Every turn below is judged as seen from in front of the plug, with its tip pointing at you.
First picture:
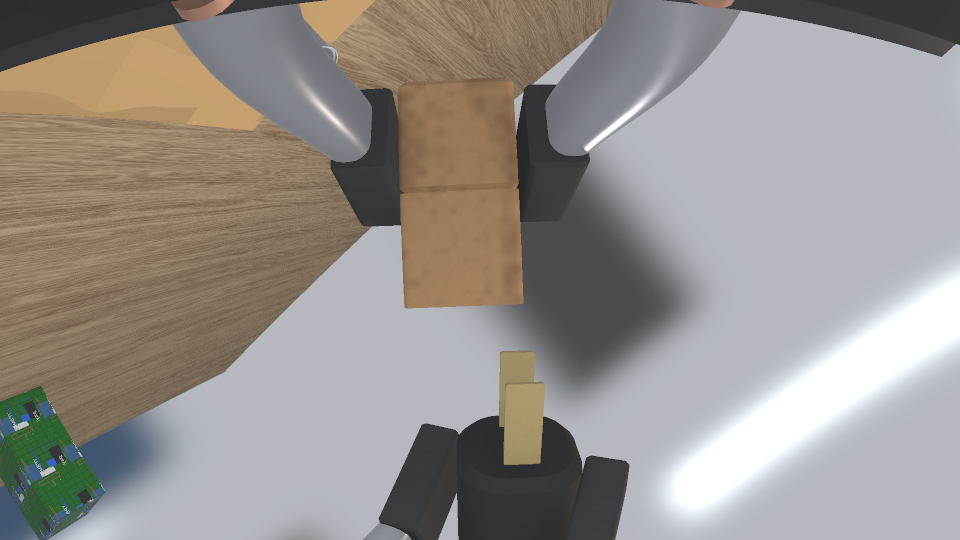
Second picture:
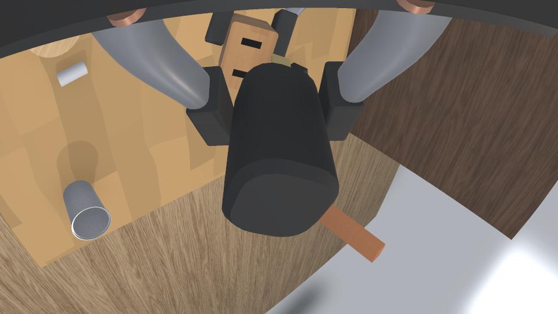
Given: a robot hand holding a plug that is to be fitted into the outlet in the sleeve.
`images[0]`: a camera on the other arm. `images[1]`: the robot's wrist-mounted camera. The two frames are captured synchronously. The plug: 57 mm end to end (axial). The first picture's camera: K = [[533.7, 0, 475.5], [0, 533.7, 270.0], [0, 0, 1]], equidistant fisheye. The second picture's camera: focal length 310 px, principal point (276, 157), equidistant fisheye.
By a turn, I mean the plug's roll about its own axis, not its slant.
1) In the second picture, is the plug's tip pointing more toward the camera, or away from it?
away
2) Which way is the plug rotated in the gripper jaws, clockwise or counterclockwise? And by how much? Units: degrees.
counterclockwise, 23°
